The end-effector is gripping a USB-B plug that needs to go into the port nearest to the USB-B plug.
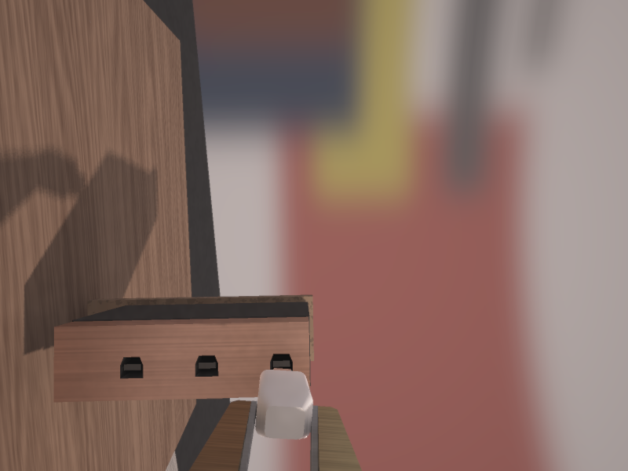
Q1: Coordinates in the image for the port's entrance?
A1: (281, 364)

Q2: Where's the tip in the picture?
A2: (281, 379)

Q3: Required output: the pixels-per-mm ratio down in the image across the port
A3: 2.7

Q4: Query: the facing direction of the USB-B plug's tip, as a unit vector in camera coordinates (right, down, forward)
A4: [-0.09, 0.05, 0.99]

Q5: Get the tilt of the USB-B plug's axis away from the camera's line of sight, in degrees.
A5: 14

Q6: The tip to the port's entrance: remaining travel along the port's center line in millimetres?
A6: Can't tell exactly from nearly end-on: about 9 to 29 mm. A side view would help.

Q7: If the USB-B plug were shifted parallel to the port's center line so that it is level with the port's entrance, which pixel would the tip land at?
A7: (283, 364)

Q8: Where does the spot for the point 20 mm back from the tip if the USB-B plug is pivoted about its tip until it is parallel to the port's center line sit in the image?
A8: (278, 397)

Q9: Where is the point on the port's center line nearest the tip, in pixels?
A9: (278, 378)

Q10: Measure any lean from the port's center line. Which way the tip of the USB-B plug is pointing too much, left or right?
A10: It points too much to the left.

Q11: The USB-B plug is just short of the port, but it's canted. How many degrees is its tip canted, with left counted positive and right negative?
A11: +4°

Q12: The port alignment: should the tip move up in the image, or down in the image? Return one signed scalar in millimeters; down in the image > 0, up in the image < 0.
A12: -0.2

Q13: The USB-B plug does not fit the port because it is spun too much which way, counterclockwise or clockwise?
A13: clockwise

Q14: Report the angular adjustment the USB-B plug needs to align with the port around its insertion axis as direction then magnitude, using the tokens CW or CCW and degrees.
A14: CCW 6

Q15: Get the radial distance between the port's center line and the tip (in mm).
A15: 1.0
